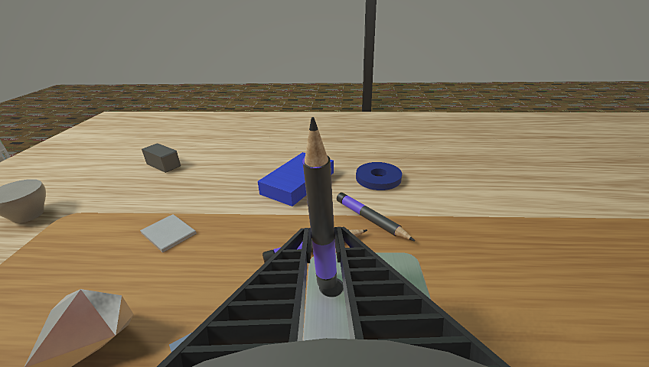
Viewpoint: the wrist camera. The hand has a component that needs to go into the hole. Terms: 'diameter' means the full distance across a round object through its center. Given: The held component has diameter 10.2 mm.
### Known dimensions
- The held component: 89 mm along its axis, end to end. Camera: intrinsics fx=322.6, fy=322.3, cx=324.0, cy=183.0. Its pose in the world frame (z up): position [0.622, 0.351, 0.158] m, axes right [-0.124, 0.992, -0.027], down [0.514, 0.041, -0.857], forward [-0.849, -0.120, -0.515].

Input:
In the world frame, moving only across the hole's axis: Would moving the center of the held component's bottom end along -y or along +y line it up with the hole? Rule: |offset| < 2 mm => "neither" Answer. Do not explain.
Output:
+y

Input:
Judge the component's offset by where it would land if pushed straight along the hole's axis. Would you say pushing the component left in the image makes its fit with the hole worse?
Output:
Yes

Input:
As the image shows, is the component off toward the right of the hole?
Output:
No

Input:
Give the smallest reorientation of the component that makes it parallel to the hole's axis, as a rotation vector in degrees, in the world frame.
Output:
[-1, -6, 0]

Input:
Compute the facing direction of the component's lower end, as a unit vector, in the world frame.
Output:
[-0.10, 0.02, -0.99]

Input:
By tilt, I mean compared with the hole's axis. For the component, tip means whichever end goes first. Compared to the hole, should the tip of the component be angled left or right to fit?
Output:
Left.

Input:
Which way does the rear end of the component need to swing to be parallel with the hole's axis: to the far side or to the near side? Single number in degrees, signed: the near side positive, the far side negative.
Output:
-6

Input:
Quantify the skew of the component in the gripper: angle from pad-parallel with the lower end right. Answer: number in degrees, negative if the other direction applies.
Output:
+2

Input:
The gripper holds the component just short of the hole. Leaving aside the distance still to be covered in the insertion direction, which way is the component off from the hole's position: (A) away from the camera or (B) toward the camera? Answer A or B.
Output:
A

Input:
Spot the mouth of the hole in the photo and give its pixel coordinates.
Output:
(331, 286)

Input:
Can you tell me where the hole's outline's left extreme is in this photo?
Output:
(320, 287)

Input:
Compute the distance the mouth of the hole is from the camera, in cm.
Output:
16.7 cm

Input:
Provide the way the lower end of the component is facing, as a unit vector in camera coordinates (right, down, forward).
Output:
[0.06, 0.80, 0.60]

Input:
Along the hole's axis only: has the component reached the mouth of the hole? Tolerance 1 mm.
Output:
Yes

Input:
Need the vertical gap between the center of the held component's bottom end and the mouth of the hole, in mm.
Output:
0.6 mm

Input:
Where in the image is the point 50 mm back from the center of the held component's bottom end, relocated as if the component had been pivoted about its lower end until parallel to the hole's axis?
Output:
(324, 198)

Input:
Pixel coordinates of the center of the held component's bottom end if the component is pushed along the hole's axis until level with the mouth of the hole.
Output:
(327, 282)

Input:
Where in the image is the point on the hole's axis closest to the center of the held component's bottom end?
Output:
(331, 286)
